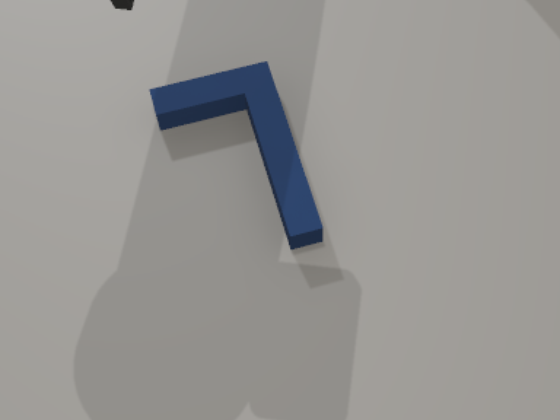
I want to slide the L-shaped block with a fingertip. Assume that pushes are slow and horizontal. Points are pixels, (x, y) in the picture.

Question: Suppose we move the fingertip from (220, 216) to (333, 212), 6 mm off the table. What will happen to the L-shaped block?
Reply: It slides, and turns counterclockwise by about 25° (seen from above).
